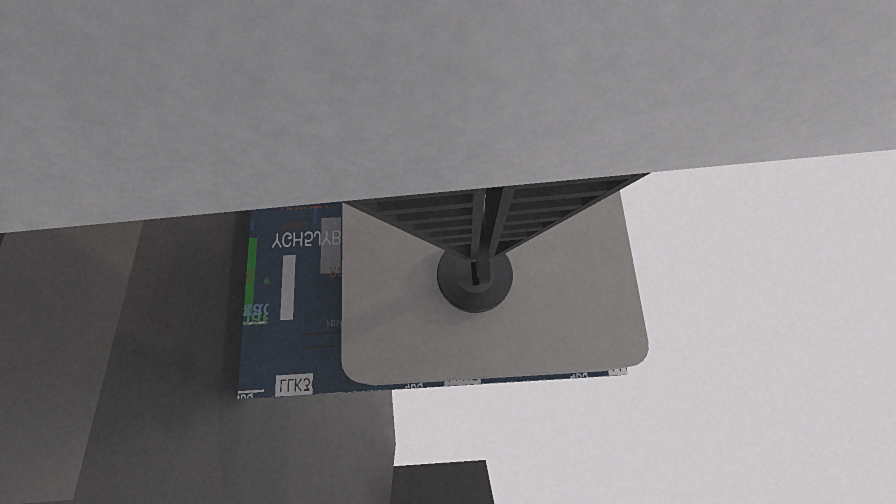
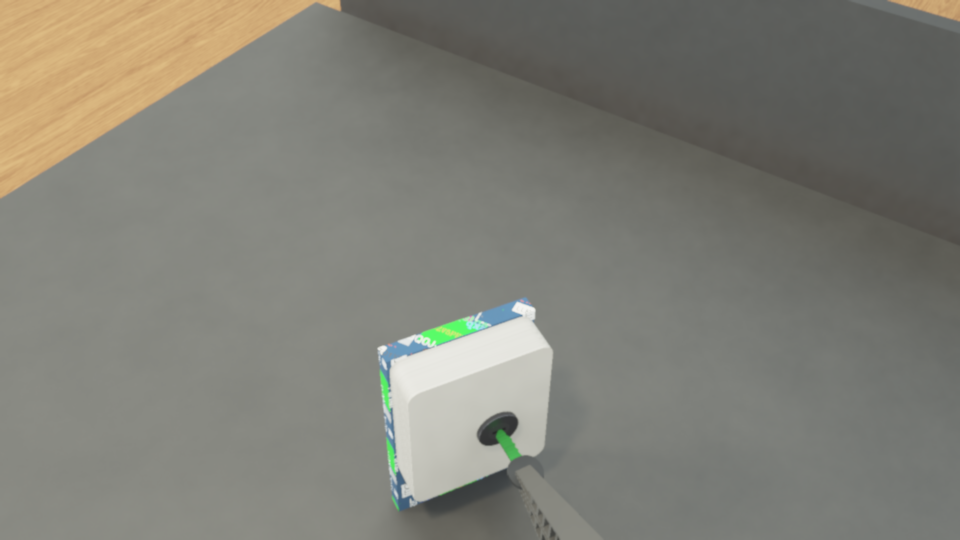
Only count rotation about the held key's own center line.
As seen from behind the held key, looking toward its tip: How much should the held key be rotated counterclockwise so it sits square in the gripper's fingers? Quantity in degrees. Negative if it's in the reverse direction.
0
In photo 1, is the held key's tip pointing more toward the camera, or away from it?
Away
